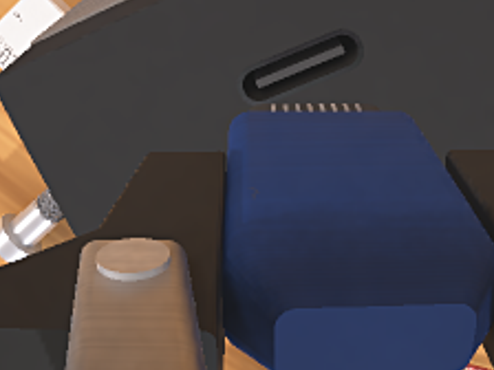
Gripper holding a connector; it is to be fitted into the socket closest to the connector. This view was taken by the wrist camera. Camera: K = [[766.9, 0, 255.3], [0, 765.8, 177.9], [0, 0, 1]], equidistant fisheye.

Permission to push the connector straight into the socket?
Not yet. Roll the connector 23.1° counterclockwise, as seen from its rear end. Shift the connector 2 mm to the near side. Then slide it straight in.

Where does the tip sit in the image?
(314, 119)

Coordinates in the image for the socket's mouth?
(300, 68)

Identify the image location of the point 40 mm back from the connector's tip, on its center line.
(358, 276)

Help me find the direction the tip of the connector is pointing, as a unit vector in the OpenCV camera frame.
[-0.02, -0.38, 0.92]

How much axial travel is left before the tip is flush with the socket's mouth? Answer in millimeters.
Can't tell exactly from nearly end-on: about 9 to 21 mm. A look from the side would help.

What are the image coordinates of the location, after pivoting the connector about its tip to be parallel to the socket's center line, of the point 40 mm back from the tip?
(358, 276)

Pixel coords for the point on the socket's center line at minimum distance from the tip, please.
(310, 103)

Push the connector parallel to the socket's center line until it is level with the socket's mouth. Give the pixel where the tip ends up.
(303, 81)
